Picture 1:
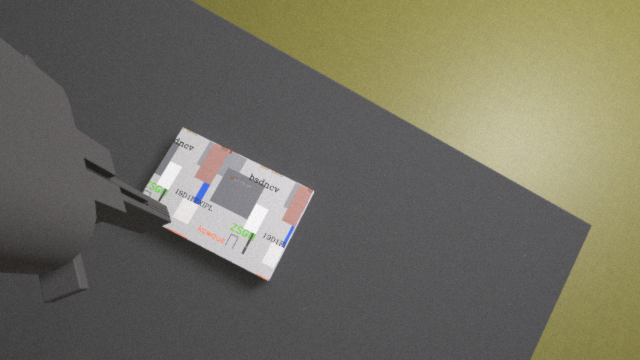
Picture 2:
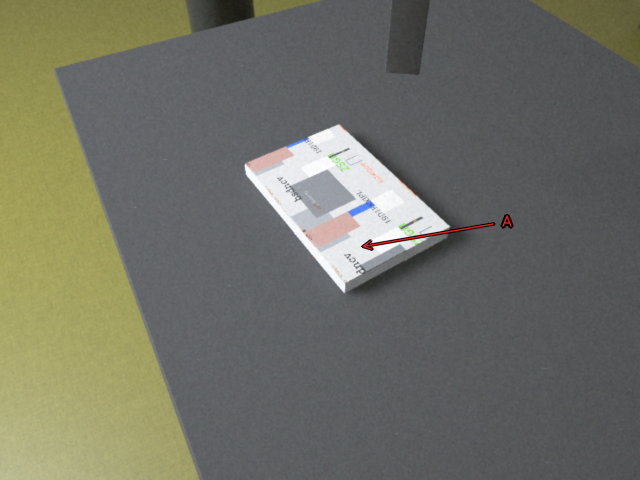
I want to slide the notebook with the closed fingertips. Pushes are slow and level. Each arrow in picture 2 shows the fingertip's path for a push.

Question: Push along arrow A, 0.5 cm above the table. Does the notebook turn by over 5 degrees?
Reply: Yes.
